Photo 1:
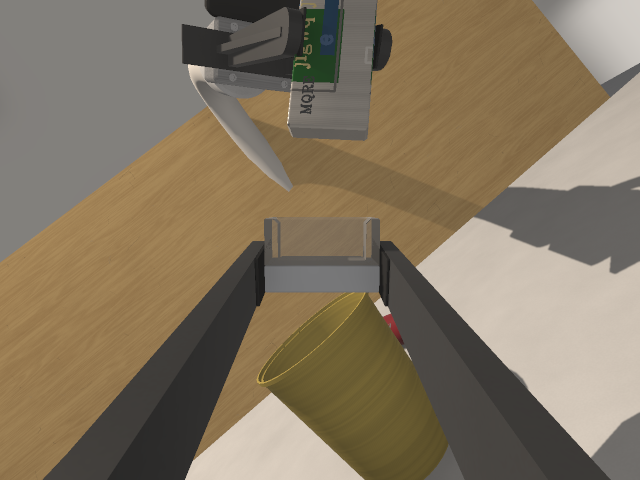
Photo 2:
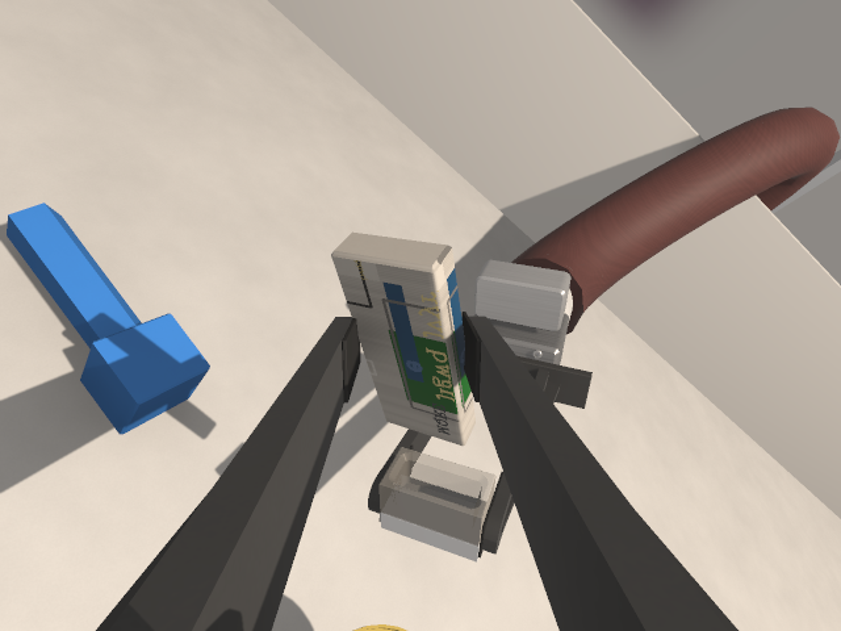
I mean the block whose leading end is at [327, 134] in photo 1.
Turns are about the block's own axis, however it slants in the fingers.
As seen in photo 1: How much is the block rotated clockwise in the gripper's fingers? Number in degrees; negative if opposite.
-27
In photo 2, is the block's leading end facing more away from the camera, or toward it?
away
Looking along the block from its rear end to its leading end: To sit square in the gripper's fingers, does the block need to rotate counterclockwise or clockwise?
counterclockwise
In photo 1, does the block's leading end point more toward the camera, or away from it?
toward
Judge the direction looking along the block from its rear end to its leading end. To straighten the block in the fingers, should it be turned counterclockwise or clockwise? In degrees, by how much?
counterclockwise, 27 deg
